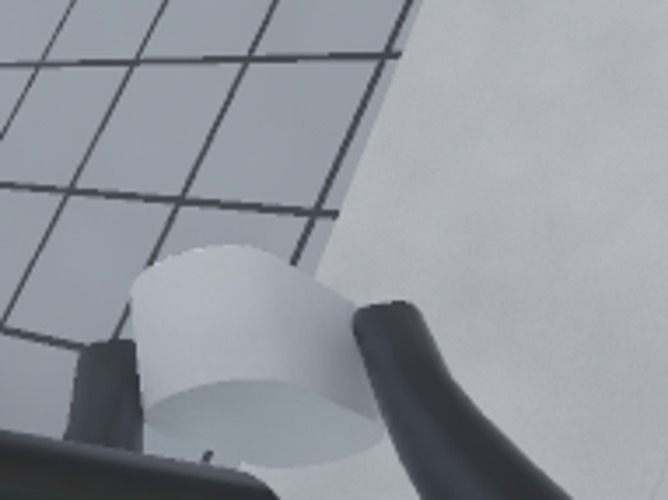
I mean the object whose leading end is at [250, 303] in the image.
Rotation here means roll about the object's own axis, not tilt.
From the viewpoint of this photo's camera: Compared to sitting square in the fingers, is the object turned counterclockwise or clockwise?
Counterclockwise
